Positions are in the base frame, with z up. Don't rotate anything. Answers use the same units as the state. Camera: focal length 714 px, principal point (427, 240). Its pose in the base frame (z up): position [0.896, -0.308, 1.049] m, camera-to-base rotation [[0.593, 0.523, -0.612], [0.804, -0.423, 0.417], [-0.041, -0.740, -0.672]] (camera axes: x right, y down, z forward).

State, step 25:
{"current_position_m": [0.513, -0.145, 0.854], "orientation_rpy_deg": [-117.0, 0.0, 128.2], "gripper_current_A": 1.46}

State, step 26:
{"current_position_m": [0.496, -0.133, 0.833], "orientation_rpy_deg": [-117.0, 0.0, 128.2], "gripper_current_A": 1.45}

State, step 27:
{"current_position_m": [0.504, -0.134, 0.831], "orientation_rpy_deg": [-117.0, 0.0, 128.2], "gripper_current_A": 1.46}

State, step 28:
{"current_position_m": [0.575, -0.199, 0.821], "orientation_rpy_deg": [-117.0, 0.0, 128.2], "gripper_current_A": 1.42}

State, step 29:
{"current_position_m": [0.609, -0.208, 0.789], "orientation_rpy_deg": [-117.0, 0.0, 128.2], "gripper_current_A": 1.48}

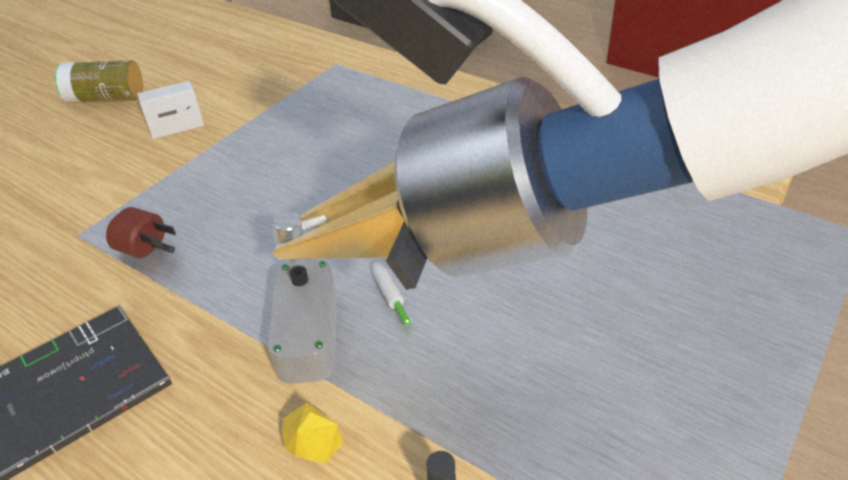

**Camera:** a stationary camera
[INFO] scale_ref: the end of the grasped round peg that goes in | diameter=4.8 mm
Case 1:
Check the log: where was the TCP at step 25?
[0.513, -0.145, 0.854]

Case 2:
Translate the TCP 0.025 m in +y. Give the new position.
[0.609, -0.183, 0.789]

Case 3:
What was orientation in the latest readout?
[-117.0, 0.0, 128.2]
